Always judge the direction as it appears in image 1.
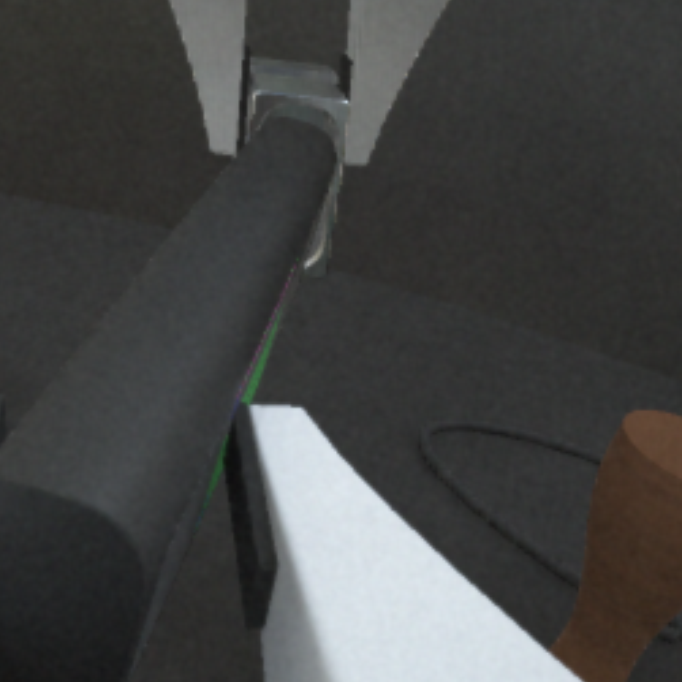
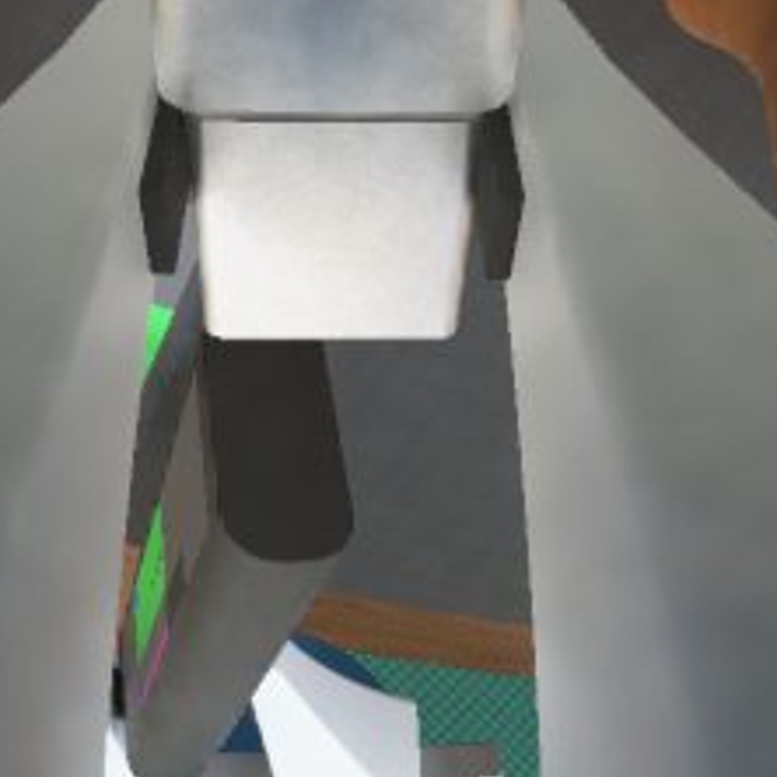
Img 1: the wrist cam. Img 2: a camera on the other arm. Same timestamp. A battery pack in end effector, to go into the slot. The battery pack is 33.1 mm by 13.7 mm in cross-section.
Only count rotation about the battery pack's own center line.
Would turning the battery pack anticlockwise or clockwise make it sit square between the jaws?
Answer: anticlockwise
